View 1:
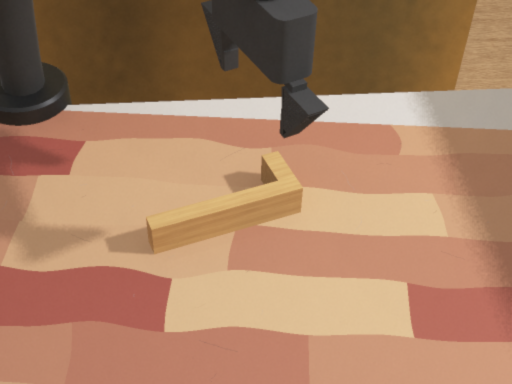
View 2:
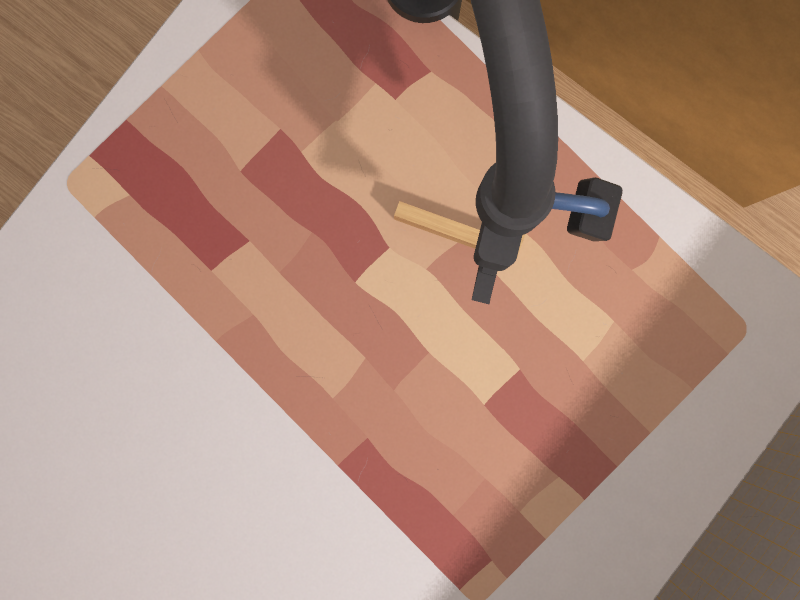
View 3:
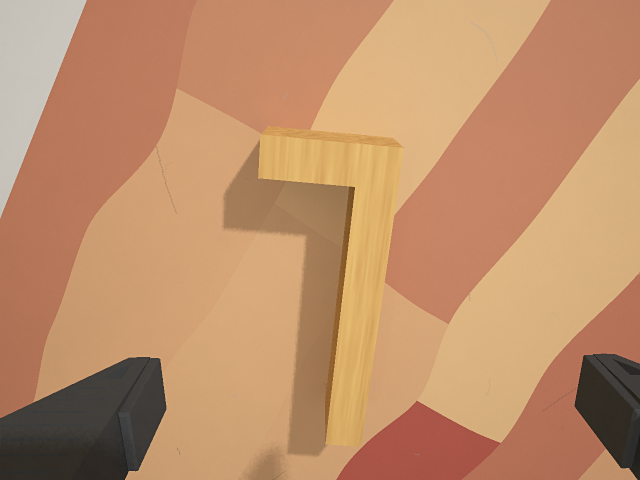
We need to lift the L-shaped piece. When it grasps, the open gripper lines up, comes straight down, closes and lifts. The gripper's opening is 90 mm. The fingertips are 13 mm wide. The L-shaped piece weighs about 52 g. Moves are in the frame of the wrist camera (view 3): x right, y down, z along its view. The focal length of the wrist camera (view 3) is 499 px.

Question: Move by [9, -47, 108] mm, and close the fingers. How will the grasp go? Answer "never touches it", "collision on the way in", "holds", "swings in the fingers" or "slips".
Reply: holds

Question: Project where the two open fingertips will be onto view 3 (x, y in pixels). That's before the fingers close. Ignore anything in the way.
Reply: [263, 204] and [470, 202]
